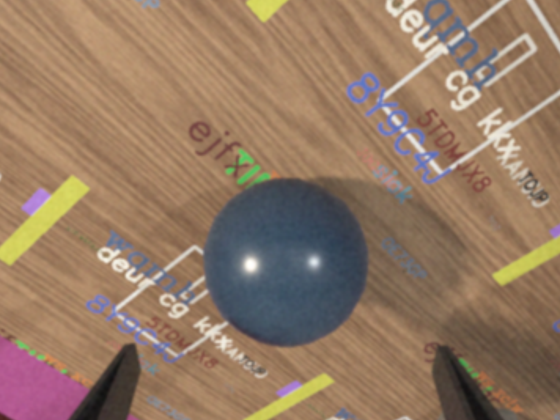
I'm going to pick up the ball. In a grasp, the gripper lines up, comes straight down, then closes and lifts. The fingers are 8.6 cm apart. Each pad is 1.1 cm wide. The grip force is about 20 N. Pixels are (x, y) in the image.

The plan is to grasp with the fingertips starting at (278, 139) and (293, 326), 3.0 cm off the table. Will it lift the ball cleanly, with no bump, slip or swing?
Yes.
